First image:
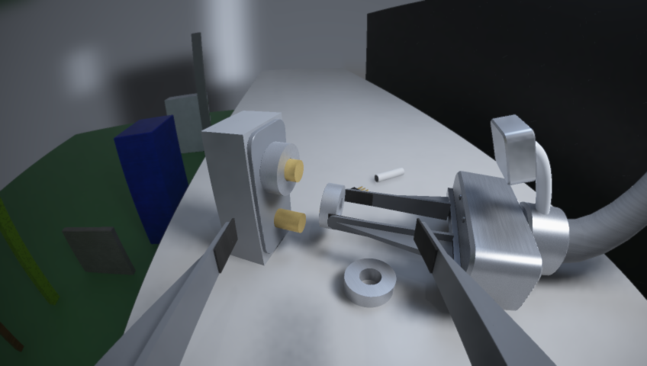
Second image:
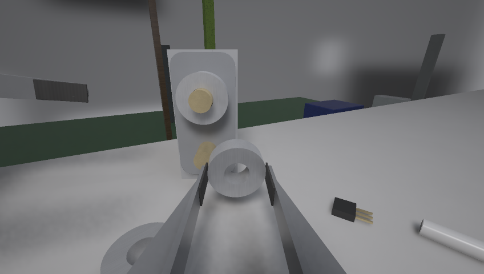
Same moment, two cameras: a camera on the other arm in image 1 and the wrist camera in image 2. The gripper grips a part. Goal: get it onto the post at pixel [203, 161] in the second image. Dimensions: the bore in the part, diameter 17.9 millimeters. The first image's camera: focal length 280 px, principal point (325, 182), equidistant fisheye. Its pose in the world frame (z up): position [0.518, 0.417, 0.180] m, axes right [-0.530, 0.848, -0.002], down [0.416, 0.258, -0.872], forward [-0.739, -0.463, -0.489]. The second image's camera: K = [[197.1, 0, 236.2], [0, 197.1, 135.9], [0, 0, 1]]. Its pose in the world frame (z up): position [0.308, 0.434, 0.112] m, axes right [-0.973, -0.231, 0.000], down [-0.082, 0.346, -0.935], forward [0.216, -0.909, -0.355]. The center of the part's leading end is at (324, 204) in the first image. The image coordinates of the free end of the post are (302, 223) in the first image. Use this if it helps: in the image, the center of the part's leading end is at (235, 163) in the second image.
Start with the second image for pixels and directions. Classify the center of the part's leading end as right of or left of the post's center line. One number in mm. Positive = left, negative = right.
-25.2
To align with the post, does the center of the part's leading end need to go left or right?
Left
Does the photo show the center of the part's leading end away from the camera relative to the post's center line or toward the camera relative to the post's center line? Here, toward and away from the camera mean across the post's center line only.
Toward
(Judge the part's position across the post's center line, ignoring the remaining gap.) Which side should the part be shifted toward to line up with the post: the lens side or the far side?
the far side
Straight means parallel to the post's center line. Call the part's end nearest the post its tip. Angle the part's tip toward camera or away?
away
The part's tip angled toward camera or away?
toward
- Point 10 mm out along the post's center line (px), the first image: (313, 225)
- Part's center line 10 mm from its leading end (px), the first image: (335, 206)
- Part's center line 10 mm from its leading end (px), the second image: (236, 170)
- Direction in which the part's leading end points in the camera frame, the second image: [-0.06, -0.40, 0.91]
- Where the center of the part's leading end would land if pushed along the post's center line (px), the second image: (235, 156)
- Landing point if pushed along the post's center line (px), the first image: (313, 202)
